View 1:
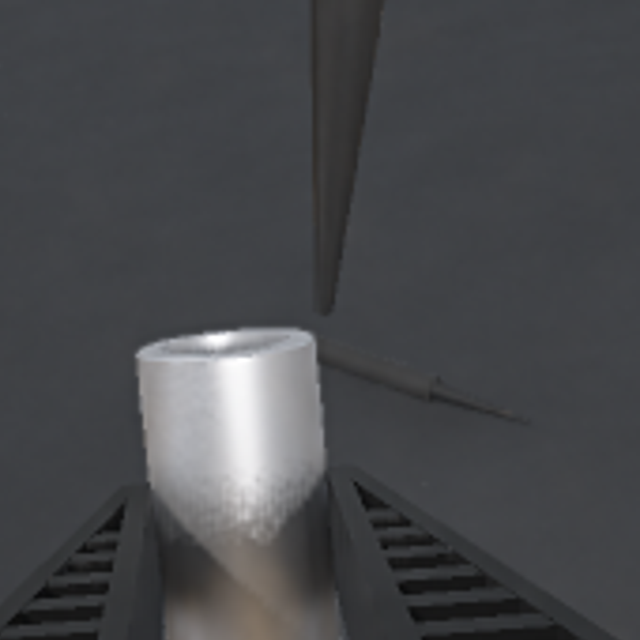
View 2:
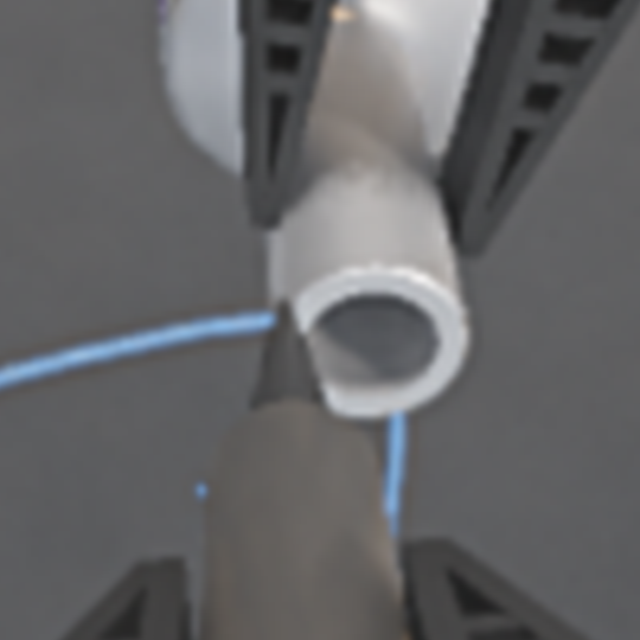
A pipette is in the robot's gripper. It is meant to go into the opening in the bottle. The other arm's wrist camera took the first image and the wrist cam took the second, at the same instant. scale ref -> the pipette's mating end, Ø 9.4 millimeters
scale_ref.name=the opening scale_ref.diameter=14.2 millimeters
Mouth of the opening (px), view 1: (224, 342)
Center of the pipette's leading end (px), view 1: (323, 311)
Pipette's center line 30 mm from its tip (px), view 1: (345, 25)
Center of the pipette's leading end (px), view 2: (284, 306)
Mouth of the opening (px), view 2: (371, 345)
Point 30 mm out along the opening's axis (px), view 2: (400, 548)
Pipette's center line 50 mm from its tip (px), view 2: (293, 483)
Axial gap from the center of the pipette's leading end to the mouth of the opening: 3.1 mm
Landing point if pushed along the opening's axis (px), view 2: (282, 288)
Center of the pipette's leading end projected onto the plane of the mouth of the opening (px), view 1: (326, 340)
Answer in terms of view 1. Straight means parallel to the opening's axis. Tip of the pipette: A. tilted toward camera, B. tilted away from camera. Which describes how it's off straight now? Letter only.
B
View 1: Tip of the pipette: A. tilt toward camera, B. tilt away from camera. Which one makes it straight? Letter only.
A
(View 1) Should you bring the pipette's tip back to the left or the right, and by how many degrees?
The right, 7°
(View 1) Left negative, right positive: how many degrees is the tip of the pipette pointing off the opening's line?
-7°
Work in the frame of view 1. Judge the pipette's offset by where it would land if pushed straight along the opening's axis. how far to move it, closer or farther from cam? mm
farther, 5.3 mm
